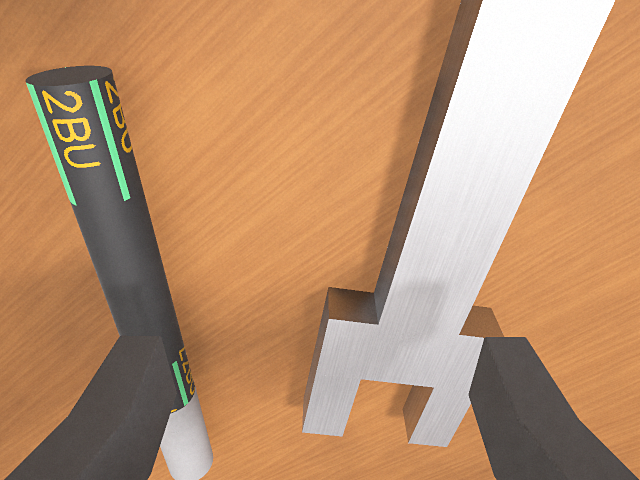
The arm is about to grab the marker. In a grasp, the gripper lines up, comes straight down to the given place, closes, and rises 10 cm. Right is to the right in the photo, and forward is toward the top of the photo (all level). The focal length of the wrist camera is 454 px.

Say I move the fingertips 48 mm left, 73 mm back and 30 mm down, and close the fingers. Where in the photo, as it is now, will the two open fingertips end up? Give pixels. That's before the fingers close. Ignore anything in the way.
[96, 437] and [279, 438]

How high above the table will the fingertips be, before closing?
7 mm

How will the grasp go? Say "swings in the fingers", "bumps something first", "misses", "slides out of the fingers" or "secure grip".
secure grip

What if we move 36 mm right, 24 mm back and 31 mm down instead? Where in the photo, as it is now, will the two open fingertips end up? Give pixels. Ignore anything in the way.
[331, 340] and [550, 341]

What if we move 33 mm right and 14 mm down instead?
[320, 322] and [595, 322]

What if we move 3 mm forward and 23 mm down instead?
[191, 288] and [451, 289]

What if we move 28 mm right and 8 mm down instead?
[299, 340] and [587, 341]

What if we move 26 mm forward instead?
[142, 269] and [503, 270]

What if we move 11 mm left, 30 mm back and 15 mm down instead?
[166, 395] and [401, 396]
